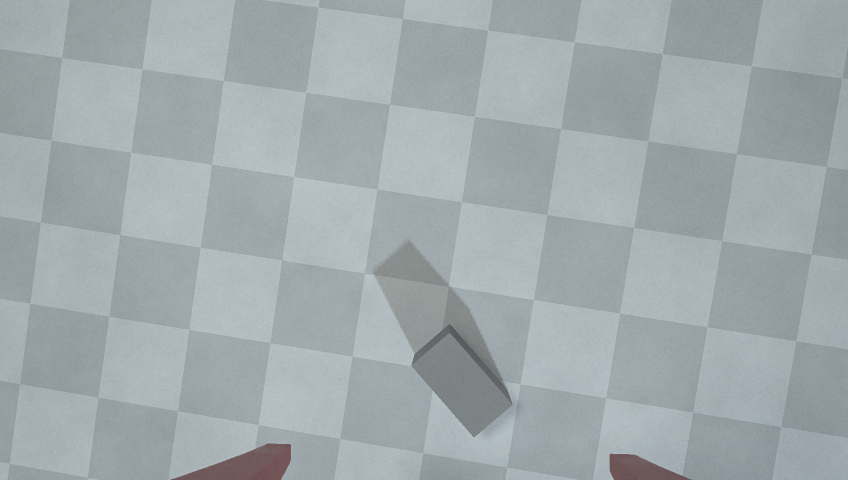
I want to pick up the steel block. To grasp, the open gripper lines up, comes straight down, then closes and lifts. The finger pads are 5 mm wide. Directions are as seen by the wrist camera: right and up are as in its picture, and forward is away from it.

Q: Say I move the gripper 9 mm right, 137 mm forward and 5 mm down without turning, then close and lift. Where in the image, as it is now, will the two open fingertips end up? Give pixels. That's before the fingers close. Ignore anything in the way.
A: (369, 362) and (537, 365)

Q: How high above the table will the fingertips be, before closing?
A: 14 mm

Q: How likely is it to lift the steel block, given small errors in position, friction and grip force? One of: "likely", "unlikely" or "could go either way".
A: likely

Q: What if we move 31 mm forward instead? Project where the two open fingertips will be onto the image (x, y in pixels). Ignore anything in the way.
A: (313, 416) and (578, 424)

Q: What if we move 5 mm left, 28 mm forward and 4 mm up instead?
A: (295, 407) and (564, 414)

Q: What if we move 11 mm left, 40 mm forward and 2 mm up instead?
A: (287, 404) and (539, 410)

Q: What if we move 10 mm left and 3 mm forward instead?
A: (260, 448) and (572, 457)

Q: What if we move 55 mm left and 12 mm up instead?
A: (99, 409) and (412, 418)
